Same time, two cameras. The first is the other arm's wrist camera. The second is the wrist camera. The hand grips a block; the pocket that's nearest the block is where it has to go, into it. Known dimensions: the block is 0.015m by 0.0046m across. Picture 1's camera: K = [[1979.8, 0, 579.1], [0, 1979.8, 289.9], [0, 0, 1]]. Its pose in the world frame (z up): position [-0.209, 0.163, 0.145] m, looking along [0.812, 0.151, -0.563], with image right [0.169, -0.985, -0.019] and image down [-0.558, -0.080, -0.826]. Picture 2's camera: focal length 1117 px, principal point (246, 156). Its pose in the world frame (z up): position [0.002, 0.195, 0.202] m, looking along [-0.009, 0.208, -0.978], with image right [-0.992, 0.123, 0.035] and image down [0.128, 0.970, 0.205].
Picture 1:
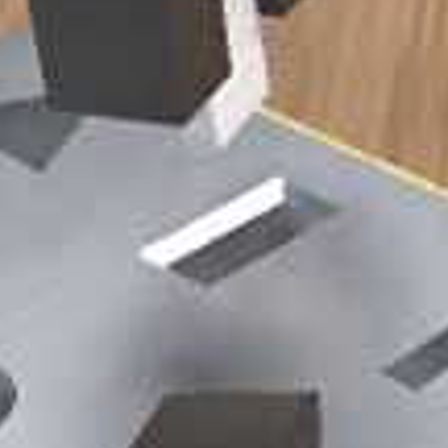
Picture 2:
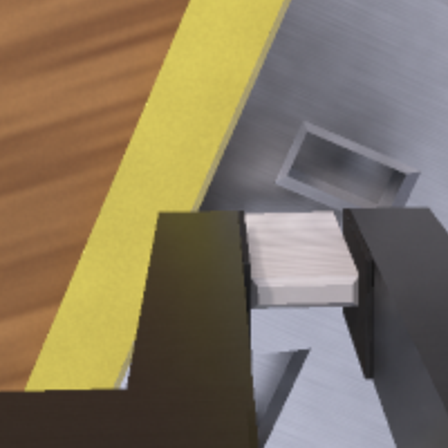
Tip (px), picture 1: (229, 125)
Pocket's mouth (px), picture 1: (244, 231)
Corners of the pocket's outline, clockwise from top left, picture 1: (160, 252), (278, 188), (325, 211), (207, 278)
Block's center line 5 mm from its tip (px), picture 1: (222, 90)
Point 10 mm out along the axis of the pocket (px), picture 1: (234, 160)
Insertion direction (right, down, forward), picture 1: [0.02, 0.83, 0.56]
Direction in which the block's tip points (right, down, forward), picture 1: [0.06, 0.83, 0.56]
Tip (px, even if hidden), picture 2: (287, 224)
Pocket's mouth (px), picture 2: (348, 177)
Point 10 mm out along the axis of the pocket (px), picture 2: (355, 190)
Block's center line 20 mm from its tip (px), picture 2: (297, 264)
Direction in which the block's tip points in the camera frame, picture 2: [-0.04, -0.24, 0.97]
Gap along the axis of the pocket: 8 mm
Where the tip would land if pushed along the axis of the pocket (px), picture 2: (283, 212)
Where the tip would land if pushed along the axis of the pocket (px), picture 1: (236, 179)
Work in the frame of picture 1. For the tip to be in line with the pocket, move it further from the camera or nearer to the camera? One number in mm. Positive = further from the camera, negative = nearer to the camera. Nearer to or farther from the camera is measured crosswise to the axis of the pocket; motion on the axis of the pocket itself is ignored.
-13
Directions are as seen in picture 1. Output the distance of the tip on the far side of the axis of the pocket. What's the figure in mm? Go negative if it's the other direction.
13
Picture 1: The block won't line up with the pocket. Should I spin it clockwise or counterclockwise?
Spin it 24.4° clockwise.
